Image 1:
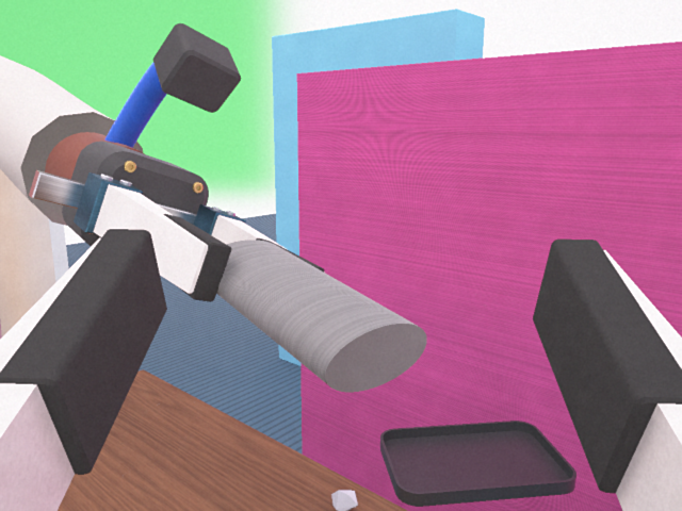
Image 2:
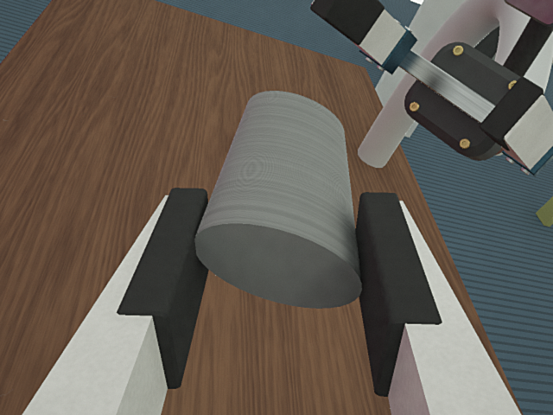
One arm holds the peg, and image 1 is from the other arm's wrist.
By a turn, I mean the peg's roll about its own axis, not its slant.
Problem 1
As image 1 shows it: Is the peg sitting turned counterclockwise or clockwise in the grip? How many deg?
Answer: Counterclockwise, 20°

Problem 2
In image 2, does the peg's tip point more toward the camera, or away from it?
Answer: Away

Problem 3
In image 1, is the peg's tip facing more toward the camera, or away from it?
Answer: Toward
